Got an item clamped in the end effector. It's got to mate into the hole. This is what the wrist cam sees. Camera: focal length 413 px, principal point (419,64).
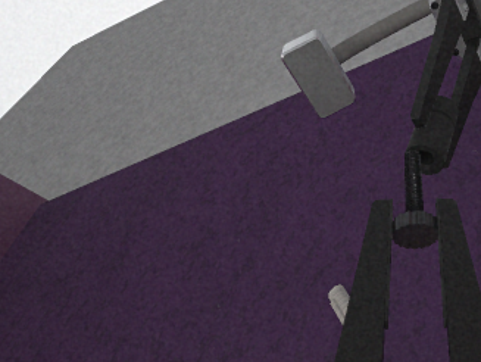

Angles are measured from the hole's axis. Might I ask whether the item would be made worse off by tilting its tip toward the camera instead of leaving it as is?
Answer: Yes

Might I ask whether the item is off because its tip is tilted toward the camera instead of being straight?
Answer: Yes

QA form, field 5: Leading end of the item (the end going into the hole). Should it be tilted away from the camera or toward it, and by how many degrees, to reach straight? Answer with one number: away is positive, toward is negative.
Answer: 2°

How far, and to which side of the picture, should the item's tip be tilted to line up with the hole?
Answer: 18° to the right

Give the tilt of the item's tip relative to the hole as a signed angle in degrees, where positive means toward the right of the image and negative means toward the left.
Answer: -18°

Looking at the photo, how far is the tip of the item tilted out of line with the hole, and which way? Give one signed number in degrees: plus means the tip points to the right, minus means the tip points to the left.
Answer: -18°

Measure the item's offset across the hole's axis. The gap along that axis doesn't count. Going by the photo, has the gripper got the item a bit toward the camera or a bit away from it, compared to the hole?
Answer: A bit toward the camera, 3.5 mm.

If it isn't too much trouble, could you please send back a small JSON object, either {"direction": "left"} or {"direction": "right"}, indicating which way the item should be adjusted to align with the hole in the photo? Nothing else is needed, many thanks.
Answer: {"direction": "right"}

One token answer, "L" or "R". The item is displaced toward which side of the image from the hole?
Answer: L

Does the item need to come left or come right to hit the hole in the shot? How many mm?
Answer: Right, 4.6 mm
